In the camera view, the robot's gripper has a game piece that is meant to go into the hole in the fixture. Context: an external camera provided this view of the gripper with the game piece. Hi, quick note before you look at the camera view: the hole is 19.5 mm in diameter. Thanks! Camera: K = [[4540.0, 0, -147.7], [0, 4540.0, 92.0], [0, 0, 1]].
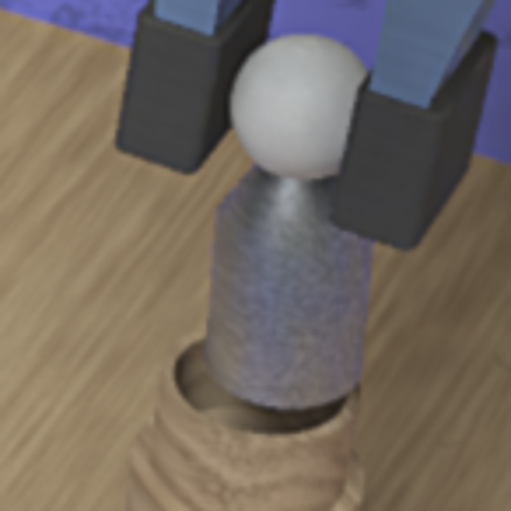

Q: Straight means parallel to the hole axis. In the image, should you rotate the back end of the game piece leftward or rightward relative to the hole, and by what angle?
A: Rightward, 3.5°
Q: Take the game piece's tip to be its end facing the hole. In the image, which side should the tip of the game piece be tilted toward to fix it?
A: Left
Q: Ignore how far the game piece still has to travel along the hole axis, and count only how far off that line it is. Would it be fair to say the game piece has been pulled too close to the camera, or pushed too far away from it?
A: pulled
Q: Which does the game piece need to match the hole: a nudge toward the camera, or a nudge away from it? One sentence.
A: It needs a nudge away from the camera.
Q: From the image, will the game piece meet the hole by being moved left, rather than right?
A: Yes
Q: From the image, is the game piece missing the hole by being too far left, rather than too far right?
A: No
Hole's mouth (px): (260, 382)
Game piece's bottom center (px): (283, 365)
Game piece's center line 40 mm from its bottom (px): (308, 54)
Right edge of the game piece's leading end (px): (357, 373)
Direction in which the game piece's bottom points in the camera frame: [-0.02, 0.85, 0.53]
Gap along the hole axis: 3.8 mm
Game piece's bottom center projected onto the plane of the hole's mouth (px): (278, 393)
